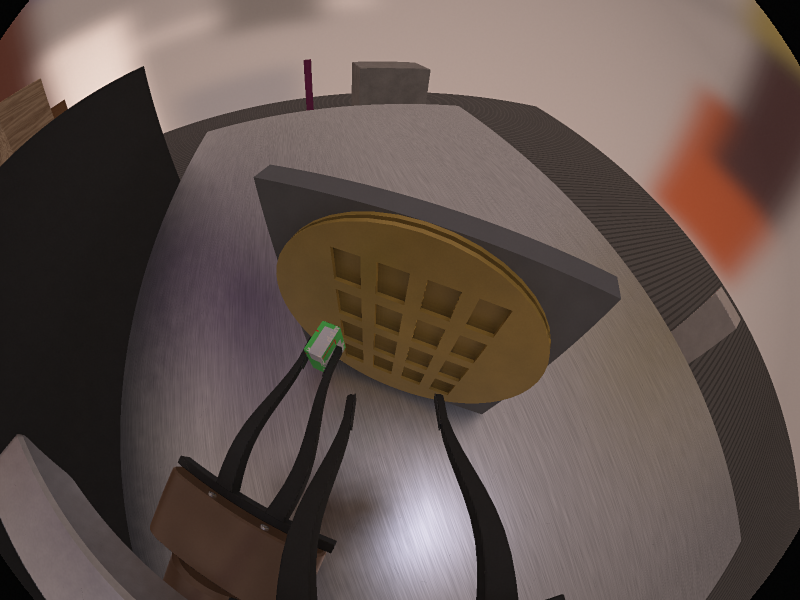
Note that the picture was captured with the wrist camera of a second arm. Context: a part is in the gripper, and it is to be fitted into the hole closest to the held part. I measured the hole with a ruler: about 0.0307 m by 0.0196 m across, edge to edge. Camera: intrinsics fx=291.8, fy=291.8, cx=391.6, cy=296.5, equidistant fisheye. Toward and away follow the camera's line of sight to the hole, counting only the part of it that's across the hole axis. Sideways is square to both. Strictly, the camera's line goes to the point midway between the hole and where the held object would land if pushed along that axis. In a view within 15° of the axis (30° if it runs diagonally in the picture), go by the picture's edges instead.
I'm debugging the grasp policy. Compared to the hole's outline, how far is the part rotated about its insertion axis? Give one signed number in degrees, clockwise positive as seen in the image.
-6°

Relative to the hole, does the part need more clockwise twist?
Yes.

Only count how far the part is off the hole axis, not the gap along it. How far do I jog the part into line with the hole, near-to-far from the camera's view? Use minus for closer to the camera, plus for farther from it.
+4.1 mm

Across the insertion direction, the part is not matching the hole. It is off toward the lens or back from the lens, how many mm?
Toward the lens, 4.1 mm.

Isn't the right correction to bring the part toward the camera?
No

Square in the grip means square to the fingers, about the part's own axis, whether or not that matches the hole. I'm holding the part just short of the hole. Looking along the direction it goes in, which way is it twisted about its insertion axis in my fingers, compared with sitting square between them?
Counterclockwise

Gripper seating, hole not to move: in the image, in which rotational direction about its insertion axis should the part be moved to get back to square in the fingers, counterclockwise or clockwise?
Clockwise

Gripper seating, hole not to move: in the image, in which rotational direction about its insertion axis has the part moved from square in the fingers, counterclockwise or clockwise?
Counterclockwise
